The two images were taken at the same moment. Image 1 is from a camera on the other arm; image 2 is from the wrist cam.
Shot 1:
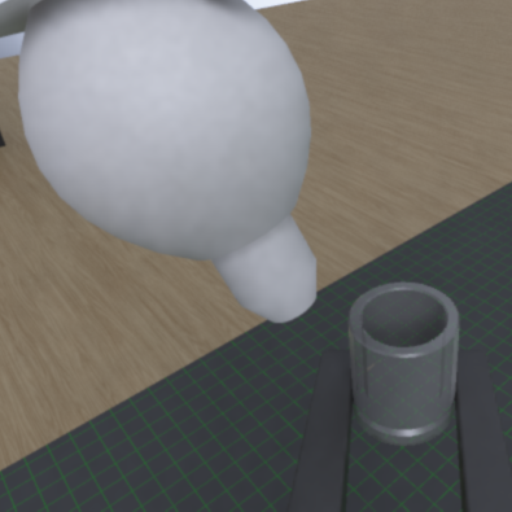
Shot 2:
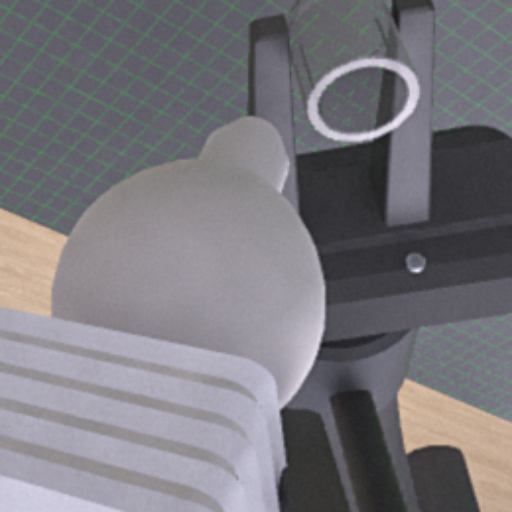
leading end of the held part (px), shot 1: (293, 305)
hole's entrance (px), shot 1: (403, 315)
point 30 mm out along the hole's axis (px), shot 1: (403, 177)
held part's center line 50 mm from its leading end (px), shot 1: (144, 60)
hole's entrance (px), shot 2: (362, 101)
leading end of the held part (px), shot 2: (255, 136)
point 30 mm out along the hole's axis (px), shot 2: (406, 224)
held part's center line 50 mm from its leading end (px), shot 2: (166, 349)
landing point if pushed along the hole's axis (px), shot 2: (252, 124)
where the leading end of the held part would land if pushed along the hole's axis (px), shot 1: (294, 318)
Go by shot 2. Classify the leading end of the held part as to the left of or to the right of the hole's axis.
left
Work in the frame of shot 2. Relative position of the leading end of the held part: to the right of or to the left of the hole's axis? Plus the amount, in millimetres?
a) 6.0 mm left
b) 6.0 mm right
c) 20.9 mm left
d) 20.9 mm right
c
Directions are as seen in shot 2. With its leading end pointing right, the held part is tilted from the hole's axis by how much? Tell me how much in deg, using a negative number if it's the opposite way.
22
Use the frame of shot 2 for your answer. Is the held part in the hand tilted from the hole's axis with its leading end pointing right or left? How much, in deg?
right, 22°
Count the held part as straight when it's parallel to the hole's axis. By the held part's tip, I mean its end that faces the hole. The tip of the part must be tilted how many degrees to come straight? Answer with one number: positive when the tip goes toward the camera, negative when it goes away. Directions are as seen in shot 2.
+9°
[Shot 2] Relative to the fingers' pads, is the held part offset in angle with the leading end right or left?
right
